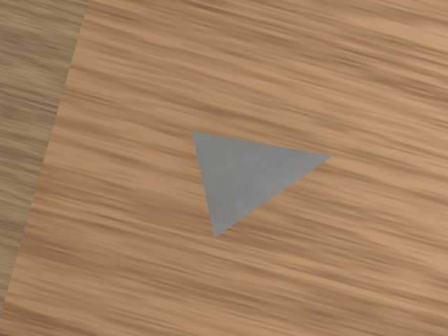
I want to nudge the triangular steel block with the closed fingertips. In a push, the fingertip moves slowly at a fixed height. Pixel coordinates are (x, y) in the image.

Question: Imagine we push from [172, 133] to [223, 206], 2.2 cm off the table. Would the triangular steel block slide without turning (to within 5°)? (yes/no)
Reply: no
